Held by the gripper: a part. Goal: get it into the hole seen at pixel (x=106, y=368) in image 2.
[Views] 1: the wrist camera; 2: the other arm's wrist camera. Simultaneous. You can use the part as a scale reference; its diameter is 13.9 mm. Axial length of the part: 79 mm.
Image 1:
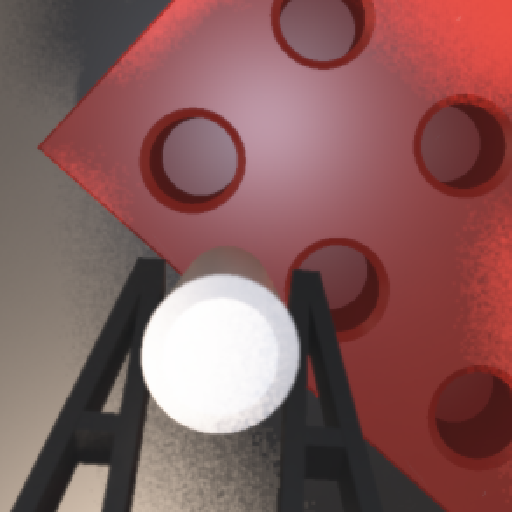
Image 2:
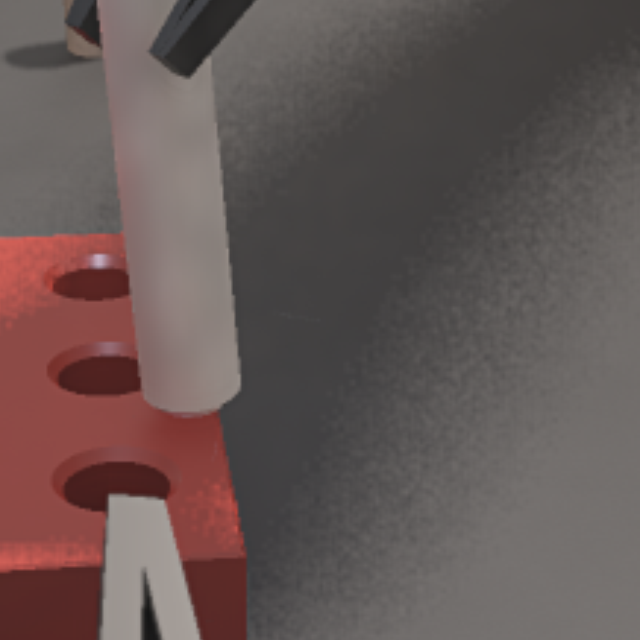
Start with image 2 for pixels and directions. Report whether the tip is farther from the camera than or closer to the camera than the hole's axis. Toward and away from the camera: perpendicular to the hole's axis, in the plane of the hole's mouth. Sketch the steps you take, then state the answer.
Tip at [192, 398], hole at [106, 368]
Gap along the axis ≈ 1.7 mm
Pushed straight in, it lands at [192, 409]
Its miss has a component of 43.3 px closer to the camera
Scale that way ≈ 3.28 px/mm
Offset = 43.3 / 3.28 = 13.2 mm
Answer: Closer
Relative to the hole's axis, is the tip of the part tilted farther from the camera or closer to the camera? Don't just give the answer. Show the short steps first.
Tip at [192, 398]
50 mm back along its center line: [158, 69]
If it were straight, that would be at [187, 62]
The difference has a component of 4.4 px closer to the camera
At about 2.53 px/mm, that's 4.4 / 2.53 = 1.7 mm
Its tail end leans asin(1.7 / 50) = 2° that way, so its tip points farther from the camera
Answer: Farther
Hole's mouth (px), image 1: [337, 290]
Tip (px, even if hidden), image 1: [226, 288]
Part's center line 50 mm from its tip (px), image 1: [223, 321]
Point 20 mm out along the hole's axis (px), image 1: [346, 311]
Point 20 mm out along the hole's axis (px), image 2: [102, 243]
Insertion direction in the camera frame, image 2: [0.01, 0.93, 0.37]
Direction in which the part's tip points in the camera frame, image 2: [0.08, 0.91, 0.41]
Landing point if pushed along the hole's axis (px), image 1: [226, 287]
